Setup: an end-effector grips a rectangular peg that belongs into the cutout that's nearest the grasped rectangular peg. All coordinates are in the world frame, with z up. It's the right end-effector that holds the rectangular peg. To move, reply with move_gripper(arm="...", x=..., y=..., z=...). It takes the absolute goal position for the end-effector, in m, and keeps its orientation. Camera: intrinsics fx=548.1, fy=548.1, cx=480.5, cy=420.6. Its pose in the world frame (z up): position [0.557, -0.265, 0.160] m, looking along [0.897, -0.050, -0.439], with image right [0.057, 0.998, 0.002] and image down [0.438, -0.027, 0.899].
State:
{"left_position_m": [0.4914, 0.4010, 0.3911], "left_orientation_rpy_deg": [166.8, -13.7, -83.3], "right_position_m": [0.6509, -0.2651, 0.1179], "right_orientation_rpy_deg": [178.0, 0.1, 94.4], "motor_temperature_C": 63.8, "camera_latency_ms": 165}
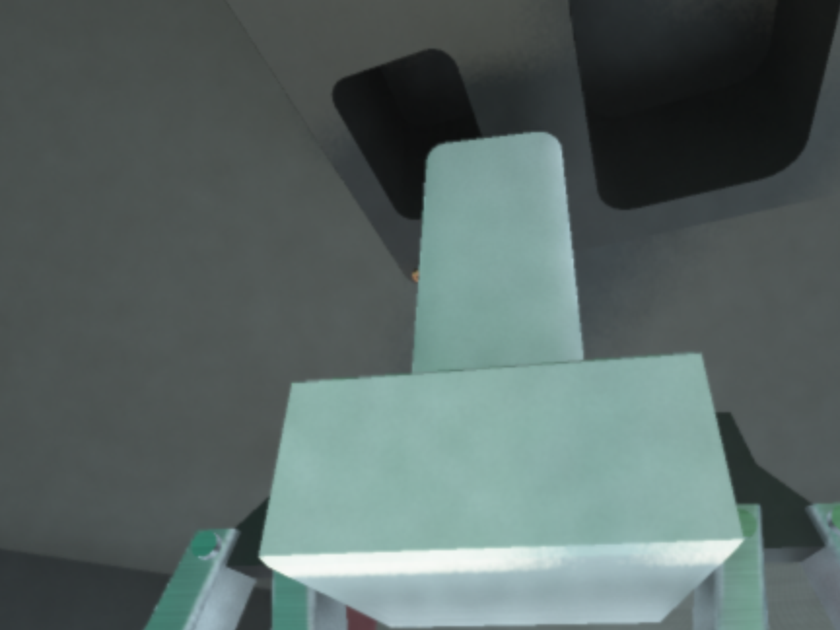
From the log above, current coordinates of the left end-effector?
[0.4914, 0.4010, 0.3911]
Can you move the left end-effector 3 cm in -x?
move_gripper(arm="left", x=0.4614, y=0.4010, z=0.3911)
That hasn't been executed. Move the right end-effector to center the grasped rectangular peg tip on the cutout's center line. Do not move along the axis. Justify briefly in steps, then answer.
Now at [0.6509, -0.2651, 0.1179]
Move by [-0.0074, -0.0184, 0.0000]
x: 0.6509 - 0.0074 = 0.6435
y: -0.2651 - 0.0184 = -0.2835
z: 0.1179 + 0.0000 = 0.1179
Answer: move_gripper(arm="right", x=0.6435, y=-0.2835, z=0.1179)
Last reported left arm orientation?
[166.8, -13.7, -83.3]
